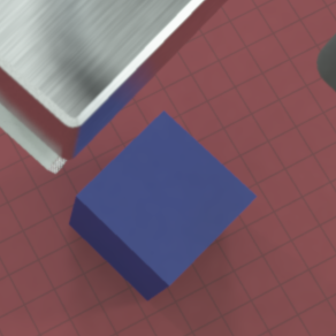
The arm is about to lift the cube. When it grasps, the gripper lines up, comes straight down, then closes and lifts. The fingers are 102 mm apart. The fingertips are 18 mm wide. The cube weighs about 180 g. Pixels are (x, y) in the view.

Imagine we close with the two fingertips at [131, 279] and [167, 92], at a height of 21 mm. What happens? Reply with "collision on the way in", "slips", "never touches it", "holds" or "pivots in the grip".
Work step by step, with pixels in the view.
Way in: a finger hits the cube at [161, 271].
Answer: collision on the way in
